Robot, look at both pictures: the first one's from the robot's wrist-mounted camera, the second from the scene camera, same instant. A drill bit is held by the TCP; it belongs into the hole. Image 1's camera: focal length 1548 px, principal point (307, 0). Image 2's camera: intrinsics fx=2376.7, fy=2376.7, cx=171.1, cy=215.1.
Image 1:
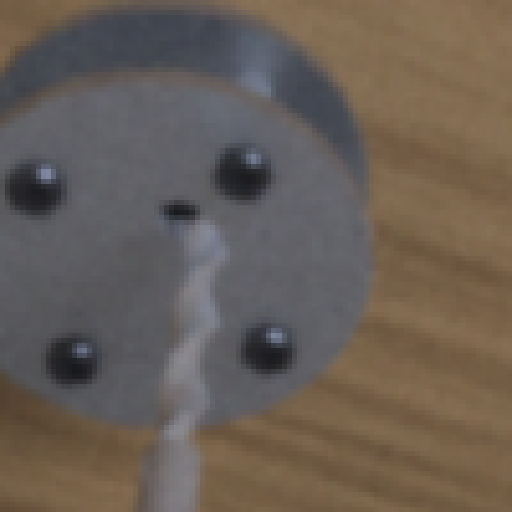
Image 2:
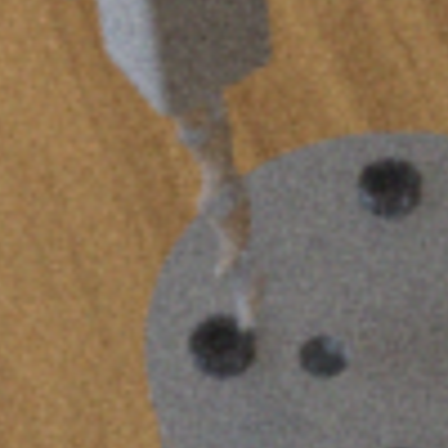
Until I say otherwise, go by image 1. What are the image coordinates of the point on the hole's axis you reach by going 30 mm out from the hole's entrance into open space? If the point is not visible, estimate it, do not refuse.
(152, 409)
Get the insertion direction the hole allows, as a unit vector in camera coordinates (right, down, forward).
[0.01, -0.48, 0.88]
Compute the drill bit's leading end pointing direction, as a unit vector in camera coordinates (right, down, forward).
[0.02, -0.39, 0.92]
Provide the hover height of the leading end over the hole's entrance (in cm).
0.96 cm
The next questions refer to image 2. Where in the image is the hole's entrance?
(324, 356)
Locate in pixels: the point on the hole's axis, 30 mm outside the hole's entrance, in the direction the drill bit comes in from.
(311, 178)
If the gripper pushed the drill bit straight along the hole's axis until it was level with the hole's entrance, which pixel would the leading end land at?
(257, 361)
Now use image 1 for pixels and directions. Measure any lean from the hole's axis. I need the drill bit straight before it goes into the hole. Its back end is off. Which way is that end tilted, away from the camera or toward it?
Toward the camera.
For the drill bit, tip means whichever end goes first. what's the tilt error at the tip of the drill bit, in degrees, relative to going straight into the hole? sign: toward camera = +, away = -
-6°
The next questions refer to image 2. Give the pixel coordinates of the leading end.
(251, 308)
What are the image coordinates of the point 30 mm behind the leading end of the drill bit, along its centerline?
(206, 143)
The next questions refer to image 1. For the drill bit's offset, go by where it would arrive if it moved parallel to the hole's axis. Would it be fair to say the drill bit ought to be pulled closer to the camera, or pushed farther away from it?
pushed
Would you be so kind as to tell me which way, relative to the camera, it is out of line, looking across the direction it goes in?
Toward the camera
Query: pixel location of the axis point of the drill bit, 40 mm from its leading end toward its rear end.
(167, 494)
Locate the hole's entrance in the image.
(178, 219)
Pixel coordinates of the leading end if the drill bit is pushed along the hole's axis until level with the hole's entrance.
(214, 182)
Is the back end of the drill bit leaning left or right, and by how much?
Left, 2°
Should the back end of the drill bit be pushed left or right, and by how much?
Right, 2°
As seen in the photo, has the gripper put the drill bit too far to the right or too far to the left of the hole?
It has put it too far to the right.
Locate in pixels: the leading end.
(208, 235)
